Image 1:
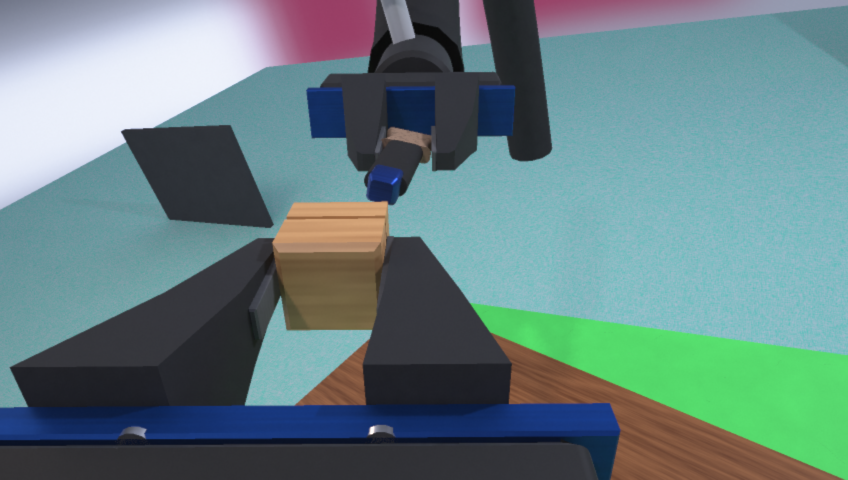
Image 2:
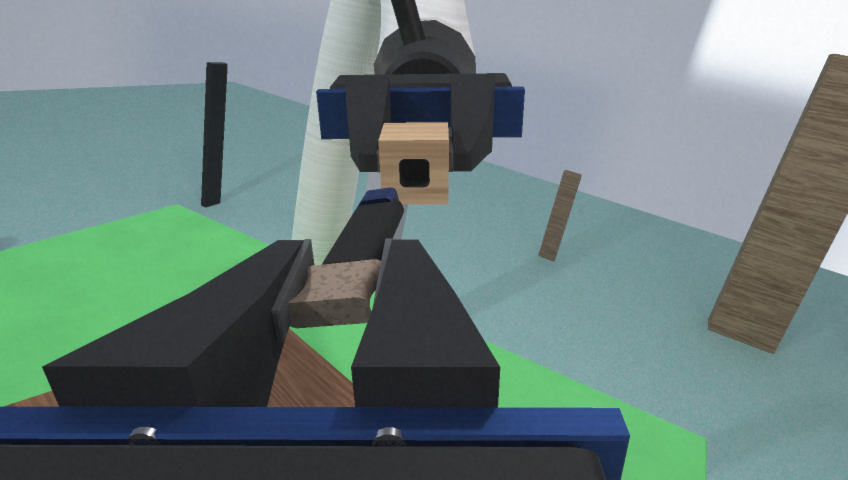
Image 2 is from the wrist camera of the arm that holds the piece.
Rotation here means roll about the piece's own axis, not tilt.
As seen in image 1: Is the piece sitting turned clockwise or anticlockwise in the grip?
Clockwise

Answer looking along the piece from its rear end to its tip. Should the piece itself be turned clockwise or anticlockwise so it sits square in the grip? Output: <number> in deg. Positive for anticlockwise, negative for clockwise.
-11.0

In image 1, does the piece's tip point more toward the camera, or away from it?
Toward

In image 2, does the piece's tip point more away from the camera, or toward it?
Away

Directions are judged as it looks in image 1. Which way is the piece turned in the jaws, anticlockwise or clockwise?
Clockwise

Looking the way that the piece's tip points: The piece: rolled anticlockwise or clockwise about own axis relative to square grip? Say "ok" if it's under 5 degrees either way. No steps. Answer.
Anticlockwise
